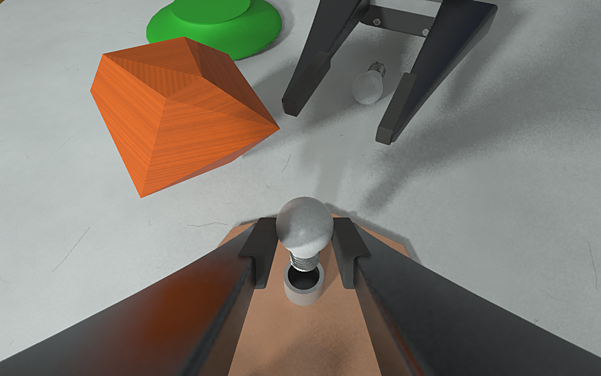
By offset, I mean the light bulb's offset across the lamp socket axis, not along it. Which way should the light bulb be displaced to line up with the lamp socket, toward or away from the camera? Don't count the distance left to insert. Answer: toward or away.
toward
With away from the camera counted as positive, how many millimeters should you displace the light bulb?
-3.0 mm
